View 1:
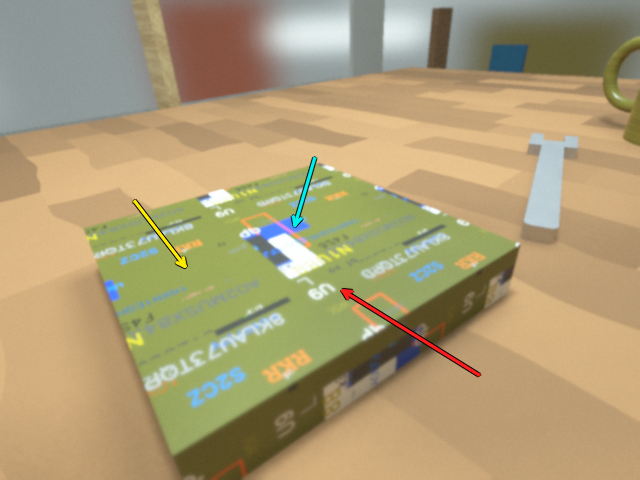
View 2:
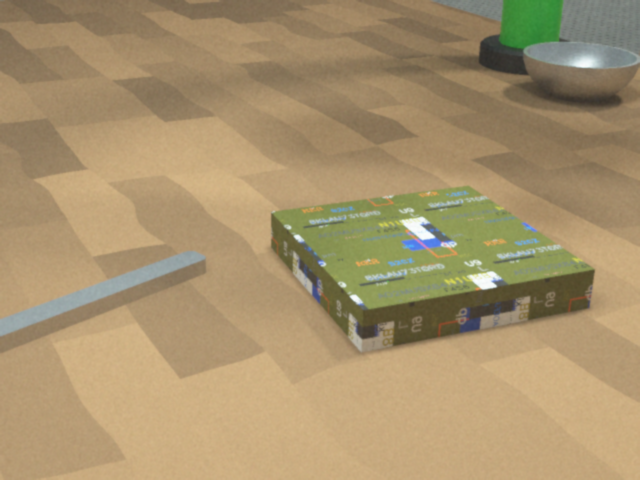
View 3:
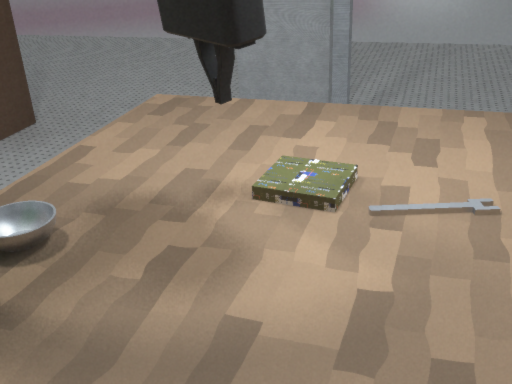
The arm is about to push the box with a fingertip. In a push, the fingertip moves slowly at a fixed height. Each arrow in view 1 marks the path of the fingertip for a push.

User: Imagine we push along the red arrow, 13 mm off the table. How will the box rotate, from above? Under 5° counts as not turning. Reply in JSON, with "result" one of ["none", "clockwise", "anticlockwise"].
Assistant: {"result": "none"}
